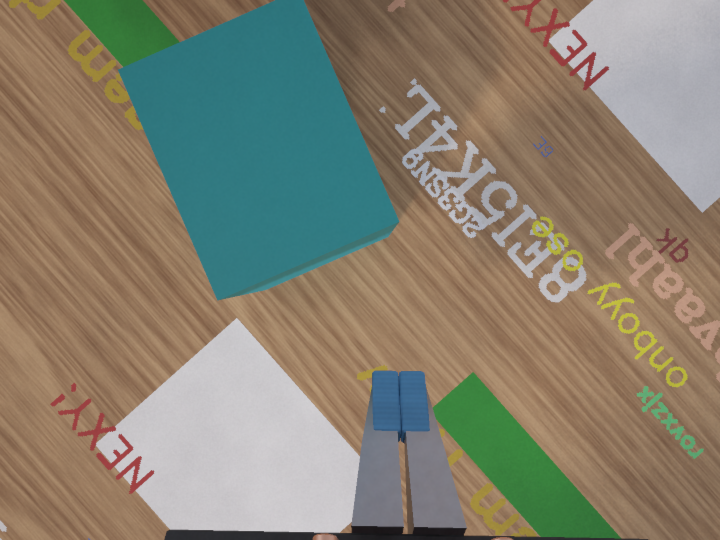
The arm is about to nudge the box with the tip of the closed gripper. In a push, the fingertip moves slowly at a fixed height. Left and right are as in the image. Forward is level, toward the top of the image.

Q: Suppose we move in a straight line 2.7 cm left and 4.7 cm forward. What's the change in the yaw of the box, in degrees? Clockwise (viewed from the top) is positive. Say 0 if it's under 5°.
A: 0
